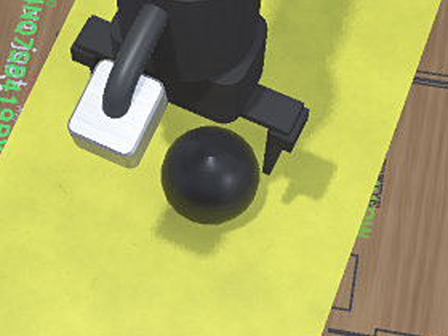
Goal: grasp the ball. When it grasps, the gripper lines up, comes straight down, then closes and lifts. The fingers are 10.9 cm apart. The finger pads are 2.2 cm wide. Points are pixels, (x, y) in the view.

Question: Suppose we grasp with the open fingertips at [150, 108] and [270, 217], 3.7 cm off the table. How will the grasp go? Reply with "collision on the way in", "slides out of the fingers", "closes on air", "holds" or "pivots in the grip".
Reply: holds
